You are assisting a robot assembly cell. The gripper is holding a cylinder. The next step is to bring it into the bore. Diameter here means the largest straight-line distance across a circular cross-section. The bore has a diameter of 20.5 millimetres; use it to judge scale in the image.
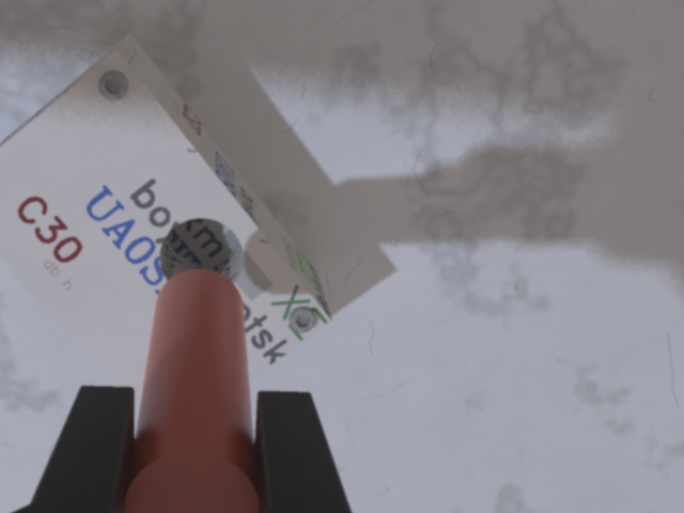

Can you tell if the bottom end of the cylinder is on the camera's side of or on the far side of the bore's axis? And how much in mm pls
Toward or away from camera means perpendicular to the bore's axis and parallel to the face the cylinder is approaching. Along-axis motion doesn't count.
1 mm to the far side
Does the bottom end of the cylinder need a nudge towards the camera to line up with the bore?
Yes
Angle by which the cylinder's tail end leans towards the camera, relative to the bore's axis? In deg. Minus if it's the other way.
0
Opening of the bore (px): x=201, y=258
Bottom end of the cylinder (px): x=199, y=310
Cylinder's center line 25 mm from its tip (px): x=197, y=359
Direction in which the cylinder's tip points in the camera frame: [0.00, -0.40, 0.92]
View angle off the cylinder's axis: 22°
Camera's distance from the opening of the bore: 23.2 cm
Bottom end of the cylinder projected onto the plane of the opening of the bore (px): x=201, y=261
